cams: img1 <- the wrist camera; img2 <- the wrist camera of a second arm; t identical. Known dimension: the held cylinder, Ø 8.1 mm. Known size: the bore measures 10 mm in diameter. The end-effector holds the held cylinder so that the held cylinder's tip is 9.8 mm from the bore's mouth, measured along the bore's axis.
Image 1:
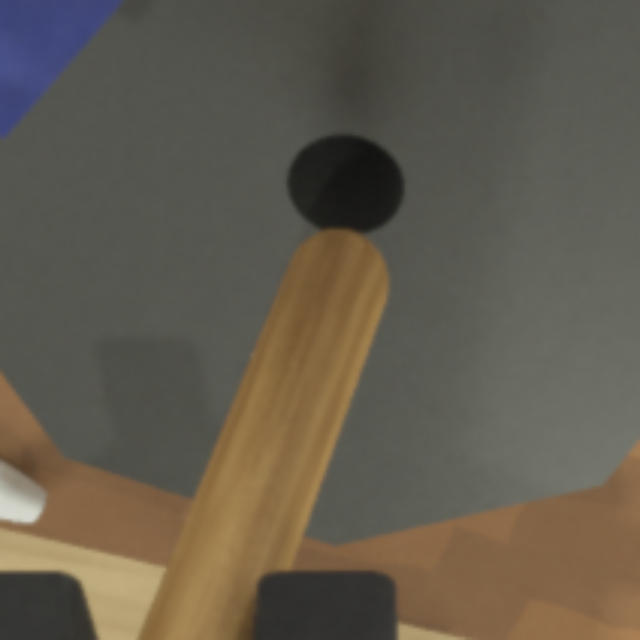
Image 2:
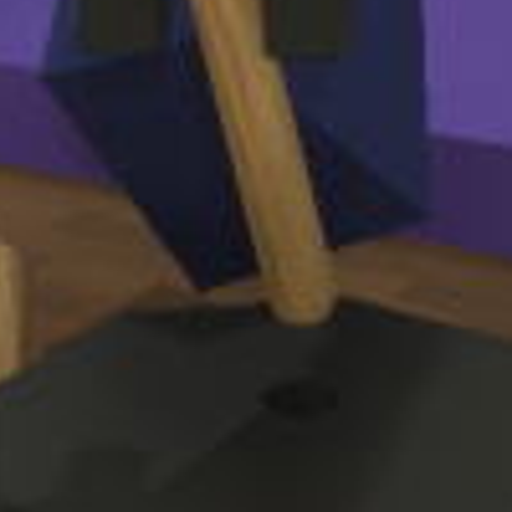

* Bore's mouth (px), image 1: [346, 186]
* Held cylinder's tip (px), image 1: [351, 247]
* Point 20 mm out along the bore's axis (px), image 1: [335, 344]
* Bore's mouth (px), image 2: [299, 398]
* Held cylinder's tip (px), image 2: [309, 321]
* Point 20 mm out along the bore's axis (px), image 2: [302, 246]
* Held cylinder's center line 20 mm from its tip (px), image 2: [271, 174]
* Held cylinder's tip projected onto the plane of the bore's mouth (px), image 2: [307, 394]
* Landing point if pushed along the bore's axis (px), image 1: [355, 173]

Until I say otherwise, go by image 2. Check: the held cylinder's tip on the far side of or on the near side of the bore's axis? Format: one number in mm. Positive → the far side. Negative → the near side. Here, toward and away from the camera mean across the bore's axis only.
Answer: 1.2

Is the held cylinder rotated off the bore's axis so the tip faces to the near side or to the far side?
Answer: Far side

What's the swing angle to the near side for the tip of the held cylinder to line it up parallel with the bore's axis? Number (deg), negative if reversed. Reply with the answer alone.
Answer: 4

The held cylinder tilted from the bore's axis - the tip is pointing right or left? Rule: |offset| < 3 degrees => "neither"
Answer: Right
